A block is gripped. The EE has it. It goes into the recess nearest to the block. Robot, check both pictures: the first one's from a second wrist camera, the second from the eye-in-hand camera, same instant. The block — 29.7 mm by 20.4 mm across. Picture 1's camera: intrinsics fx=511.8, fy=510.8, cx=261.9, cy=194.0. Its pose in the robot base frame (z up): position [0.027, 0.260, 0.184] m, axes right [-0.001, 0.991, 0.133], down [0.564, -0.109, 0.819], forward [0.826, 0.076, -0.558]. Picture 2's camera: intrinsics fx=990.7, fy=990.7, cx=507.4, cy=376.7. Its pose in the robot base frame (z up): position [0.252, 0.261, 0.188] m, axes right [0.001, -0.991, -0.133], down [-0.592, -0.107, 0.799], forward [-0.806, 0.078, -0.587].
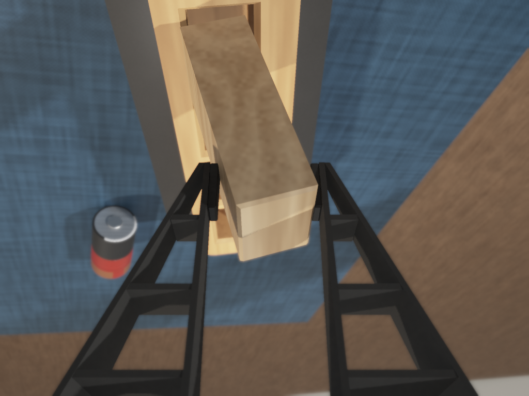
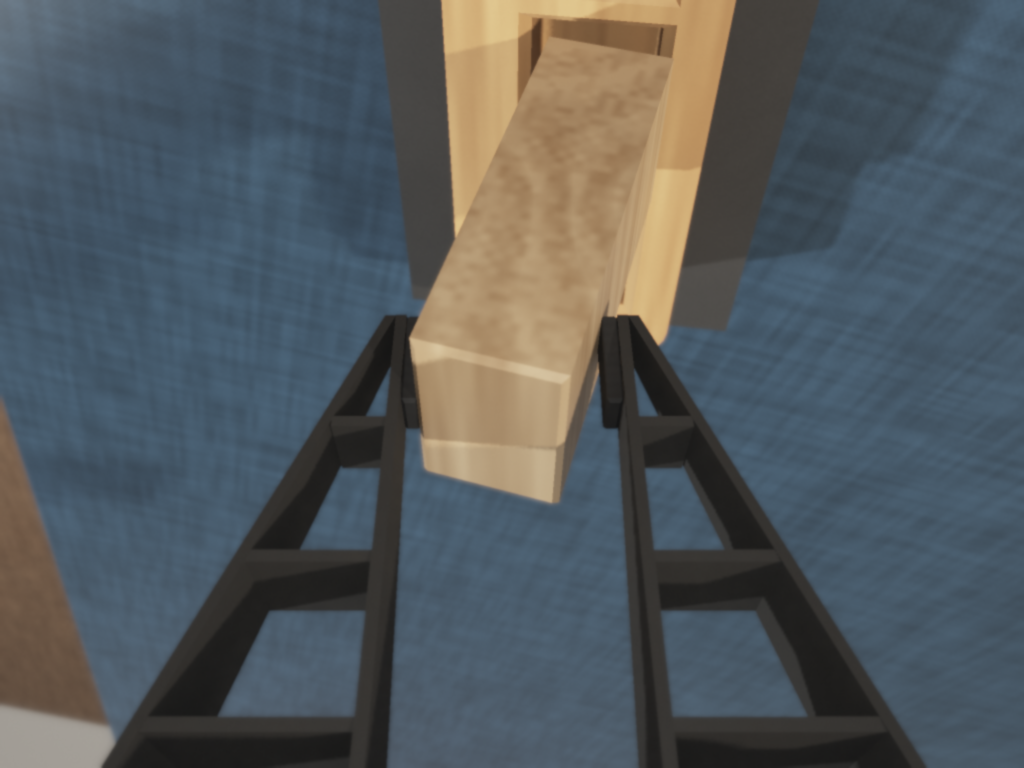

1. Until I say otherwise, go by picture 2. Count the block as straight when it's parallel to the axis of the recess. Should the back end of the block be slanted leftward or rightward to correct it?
It should be slanted rightward.

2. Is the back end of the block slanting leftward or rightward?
It slants leftward.

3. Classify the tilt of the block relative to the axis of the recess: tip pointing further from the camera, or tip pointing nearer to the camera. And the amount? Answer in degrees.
Further, 1°

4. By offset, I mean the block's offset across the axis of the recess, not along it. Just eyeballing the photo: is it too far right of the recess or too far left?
It's too far right.
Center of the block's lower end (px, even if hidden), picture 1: (215, 56)
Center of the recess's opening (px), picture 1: (223, 50)
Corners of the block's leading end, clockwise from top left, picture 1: (182, 27), (241, 16), (243, 82), (192, 92)
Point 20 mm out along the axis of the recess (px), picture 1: (228, 92)
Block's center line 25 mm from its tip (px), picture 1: (234, 111)
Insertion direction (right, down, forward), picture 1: [-0.13, -0.82, 0.56]
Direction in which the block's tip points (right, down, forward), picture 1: [-0.28, -0.80, 0.52]
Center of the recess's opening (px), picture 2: (590, 107)
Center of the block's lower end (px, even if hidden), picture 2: (604, 120)
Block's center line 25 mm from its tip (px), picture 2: (568, 216)
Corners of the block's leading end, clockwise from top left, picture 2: (555, 39), (668, 59), (648, 192), (549, 172)
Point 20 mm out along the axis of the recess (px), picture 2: (579, 186)
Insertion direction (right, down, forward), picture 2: [0.13, -0.80, 0.59]
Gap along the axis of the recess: 3 mm
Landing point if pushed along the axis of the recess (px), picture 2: (605, 109)
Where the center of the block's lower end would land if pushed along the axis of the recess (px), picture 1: (214, 50)
